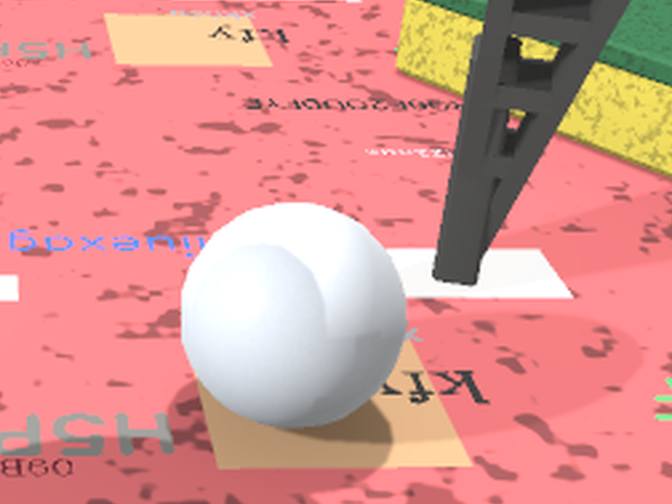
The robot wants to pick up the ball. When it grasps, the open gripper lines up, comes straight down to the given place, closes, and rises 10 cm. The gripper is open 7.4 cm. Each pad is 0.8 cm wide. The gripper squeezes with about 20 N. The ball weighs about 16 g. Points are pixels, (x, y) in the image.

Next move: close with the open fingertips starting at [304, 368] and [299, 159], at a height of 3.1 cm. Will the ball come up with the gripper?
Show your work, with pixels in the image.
Way in: clear.
The fingers overlap it by 0.7 cm from their tips.
They meet a corner or a slope.
That's too steep for friction to hold.
Answer: No.
